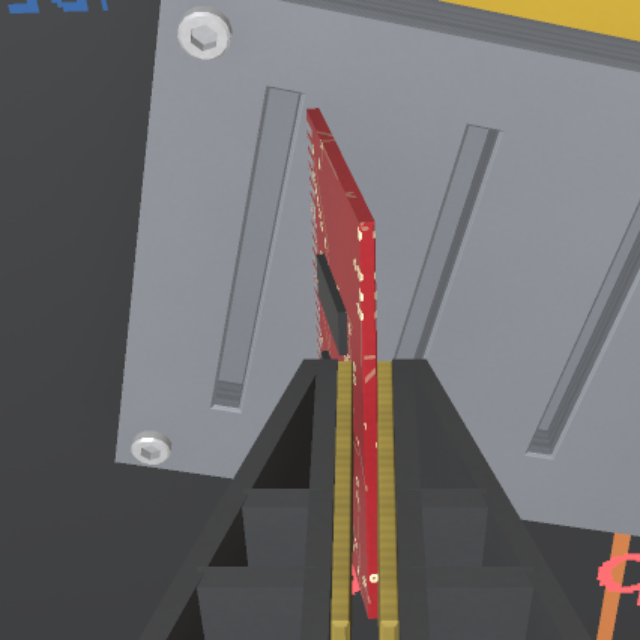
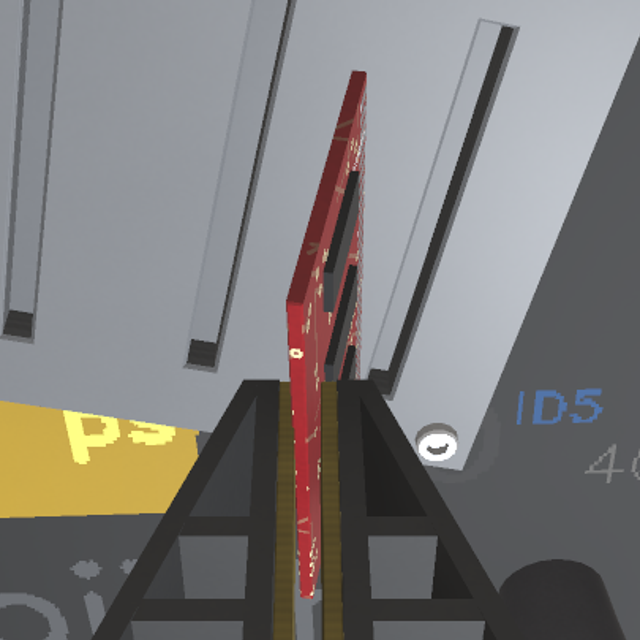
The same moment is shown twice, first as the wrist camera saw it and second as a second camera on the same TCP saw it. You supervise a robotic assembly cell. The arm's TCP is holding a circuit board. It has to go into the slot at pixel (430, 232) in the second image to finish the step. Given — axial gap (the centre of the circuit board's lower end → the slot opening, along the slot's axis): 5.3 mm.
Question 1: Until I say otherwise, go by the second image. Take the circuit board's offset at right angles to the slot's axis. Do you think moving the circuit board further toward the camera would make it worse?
Yes

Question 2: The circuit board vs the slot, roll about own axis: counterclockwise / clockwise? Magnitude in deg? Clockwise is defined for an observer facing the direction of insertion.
12° counterclockwise

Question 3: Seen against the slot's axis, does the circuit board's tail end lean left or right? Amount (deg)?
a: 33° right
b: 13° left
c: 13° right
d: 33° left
b

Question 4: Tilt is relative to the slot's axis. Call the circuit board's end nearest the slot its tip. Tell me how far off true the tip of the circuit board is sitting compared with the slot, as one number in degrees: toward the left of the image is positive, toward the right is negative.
-13°

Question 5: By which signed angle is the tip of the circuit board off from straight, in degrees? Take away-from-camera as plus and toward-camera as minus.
-9°
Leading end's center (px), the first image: (320, 299)
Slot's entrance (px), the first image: (252, 269)
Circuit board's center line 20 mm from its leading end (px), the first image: (348, 376)
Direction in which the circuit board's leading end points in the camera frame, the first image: [-0.20, -0.52, 0.83]
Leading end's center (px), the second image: (356, 250)
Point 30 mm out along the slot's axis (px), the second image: (452, 386)
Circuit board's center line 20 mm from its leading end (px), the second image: (326, 374)
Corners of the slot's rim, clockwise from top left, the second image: (481, 23), (514, 29), (390, 397), (363, 393)
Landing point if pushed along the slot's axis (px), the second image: (355, 226)
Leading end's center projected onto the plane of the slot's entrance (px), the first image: (322, 274)
